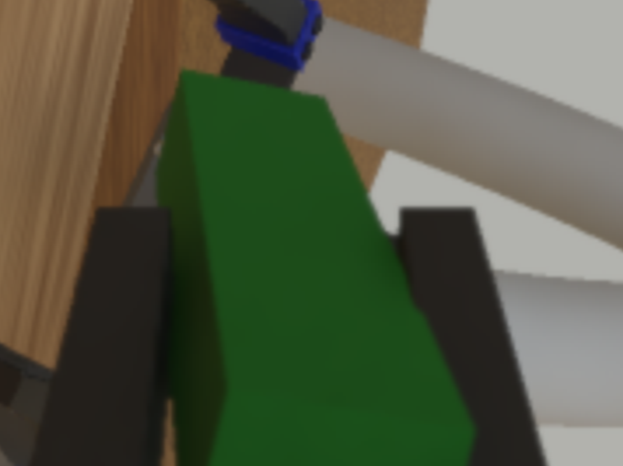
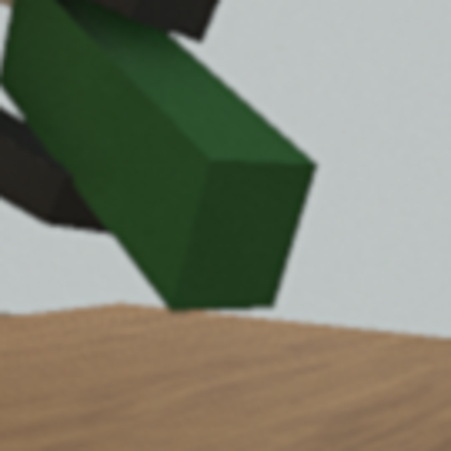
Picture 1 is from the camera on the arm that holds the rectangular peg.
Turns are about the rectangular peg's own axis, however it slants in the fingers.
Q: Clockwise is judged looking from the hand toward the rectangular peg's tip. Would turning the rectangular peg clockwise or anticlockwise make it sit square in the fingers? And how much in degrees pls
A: anticlockwise, 14.0°

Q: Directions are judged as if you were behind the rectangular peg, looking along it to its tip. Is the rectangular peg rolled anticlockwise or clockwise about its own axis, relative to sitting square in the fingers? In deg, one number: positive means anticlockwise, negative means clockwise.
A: -14.0

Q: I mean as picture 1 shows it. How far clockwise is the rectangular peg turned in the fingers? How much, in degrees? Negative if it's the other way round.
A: 14.0

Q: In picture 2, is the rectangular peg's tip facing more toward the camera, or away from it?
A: toward

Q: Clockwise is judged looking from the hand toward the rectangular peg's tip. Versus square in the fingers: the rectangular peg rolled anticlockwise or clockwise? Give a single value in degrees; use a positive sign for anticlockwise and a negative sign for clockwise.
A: -14.0
